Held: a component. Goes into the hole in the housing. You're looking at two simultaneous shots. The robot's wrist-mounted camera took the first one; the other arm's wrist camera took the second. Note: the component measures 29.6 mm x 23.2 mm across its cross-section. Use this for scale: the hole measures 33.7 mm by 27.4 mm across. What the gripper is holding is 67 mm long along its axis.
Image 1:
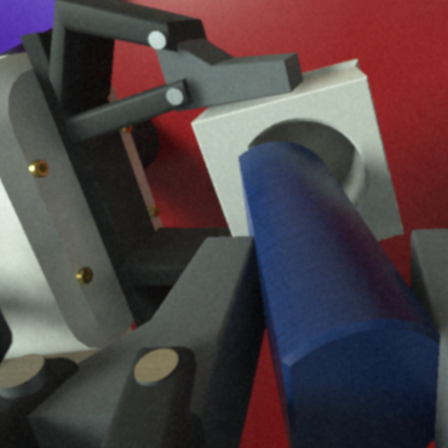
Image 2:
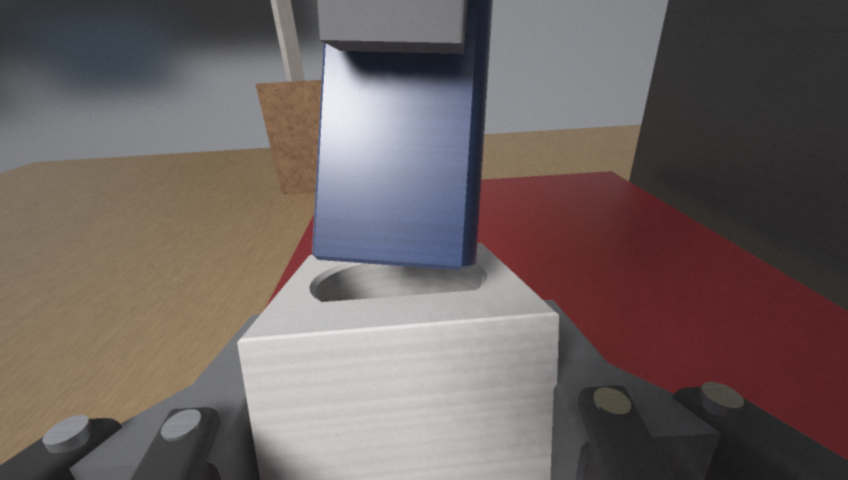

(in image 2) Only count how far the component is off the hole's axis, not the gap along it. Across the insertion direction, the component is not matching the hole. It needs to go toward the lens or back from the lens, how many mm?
Back from the lens, 7 mm.
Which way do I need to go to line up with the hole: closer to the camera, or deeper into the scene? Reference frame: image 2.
Deeper into the scene.
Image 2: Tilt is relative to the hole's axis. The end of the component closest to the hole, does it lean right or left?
It leans left.
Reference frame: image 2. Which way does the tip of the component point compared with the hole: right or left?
Left
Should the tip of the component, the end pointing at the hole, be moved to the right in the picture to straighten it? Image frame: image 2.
Yes
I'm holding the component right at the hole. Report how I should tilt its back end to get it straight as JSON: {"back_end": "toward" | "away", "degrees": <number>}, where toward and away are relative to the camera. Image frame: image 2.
{"back_end": "toward", "degrees": 10}
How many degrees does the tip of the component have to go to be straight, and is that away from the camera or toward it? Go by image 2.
10°, away from the camera
